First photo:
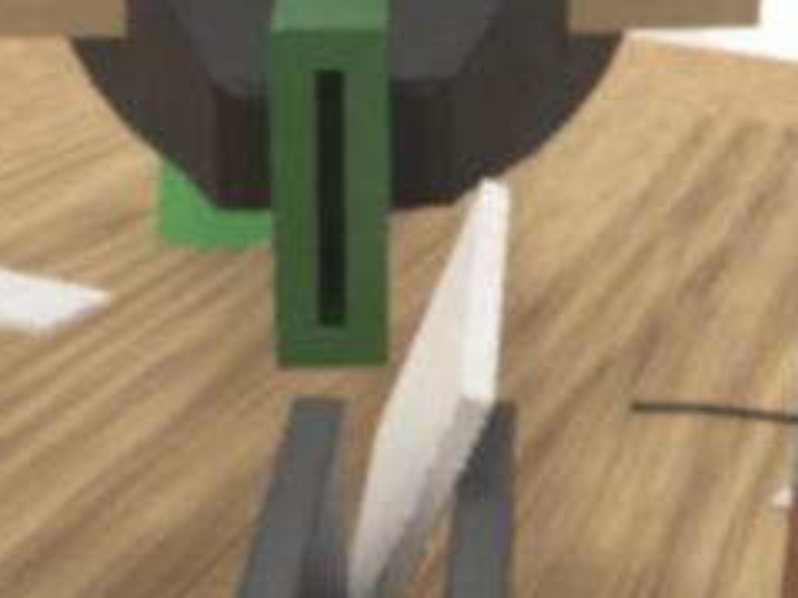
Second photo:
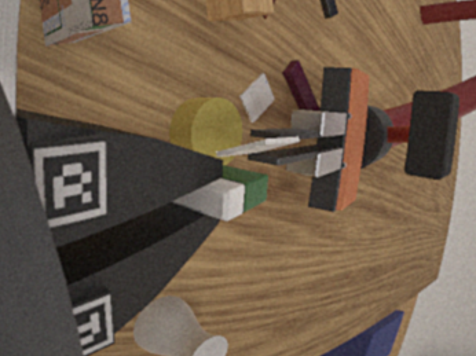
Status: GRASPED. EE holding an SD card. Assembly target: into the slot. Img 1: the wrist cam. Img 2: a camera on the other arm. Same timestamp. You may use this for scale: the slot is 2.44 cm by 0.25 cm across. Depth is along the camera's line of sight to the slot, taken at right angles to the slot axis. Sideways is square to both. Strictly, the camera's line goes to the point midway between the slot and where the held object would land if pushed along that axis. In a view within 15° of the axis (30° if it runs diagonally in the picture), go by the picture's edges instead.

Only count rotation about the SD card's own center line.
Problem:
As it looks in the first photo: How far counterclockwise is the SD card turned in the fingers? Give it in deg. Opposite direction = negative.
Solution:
-21
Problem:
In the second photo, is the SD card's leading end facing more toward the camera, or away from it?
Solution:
toward
